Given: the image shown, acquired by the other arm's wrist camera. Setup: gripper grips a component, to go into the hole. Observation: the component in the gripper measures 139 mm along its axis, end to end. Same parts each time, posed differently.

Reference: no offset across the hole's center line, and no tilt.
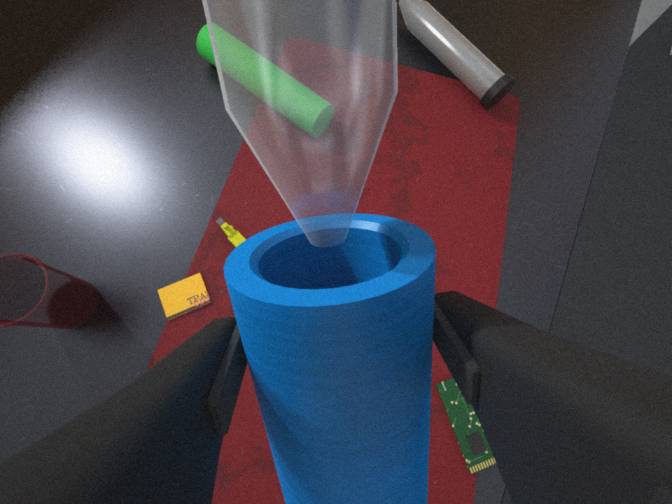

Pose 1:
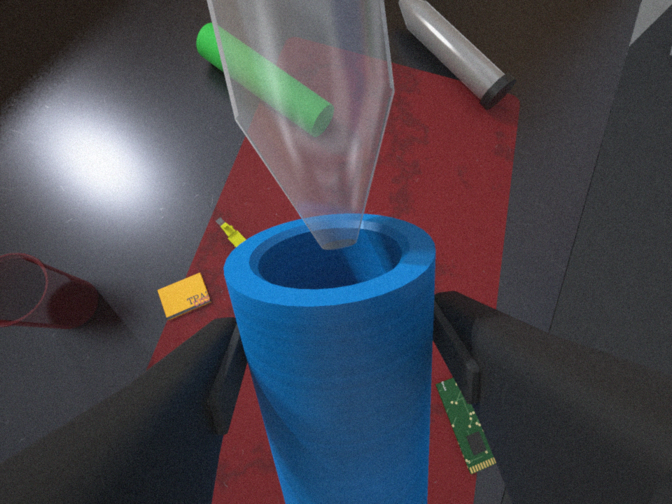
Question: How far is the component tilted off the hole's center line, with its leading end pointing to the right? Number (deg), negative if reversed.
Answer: +4
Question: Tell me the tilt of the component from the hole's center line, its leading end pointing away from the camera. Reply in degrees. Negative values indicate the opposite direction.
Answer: -10
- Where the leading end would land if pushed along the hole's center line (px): (339, 247)
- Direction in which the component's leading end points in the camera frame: [0.17, 0.95, 0.26]

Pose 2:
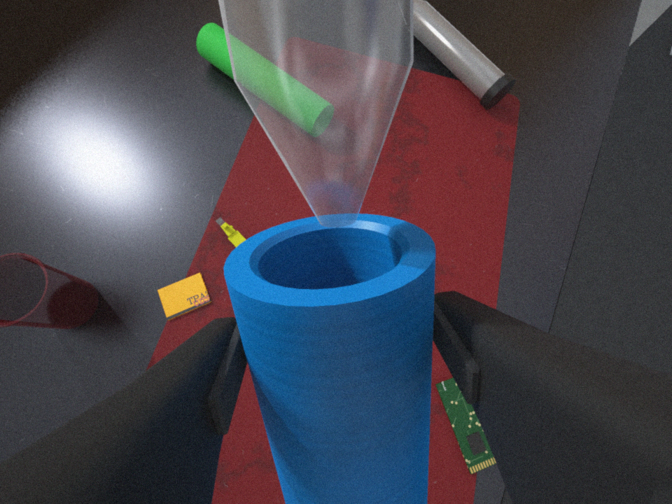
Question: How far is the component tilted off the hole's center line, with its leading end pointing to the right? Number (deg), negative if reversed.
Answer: 0
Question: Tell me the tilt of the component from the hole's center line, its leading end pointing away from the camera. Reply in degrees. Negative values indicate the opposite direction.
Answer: 0
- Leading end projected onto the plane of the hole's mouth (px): (340, 247)
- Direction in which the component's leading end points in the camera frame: [0.09, 0.90, 0.42]
